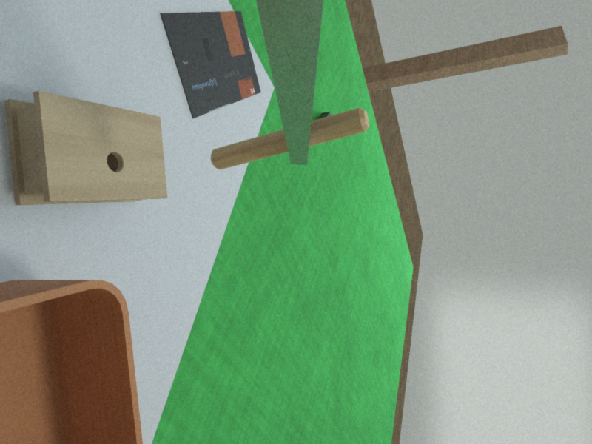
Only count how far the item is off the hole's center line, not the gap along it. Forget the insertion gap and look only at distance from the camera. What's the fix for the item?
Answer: Move it toward the camera.

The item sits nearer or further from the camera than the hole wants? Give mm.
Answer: Further, 1 mm.

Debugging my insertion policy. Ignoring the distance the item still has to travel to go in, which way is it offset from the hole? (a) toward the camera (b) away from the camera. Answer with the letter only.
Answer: b

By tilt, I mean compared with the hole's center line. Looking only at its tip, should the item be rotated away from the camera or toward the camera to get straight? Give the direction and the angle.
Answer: Away from the camera, 4°

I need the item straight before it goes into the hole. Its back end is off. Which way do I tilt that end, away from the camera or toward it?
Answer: Toward the camera.

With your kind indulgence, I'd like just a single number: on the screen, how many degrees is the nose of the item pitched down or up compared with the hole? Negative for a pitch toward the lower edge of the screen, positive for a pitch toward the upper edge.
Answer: -6°

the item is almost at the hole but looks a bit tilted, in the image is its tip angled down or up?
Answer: its tip is angled down.

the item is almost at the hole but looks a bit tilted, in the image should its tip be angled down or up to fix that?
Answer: its tip should be angled up.

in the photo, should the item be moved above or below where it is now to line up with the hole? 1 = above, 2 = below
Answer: 1

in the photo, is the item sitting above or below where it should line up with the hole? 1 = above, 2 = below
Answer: 2

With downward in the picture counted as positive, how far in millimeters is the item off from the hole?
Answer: +5 mm
